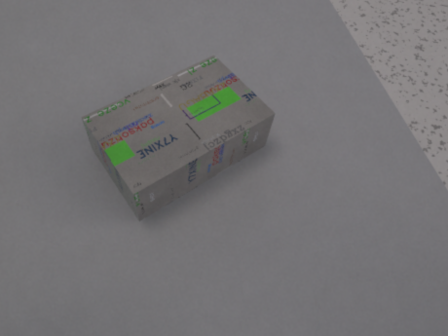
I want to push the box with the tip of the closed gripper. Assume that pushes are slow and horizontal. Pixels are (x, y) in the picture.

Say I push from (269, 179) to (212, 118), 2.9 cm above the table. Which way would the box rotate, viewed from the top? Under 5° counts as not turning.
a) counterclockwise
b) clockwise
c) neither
a
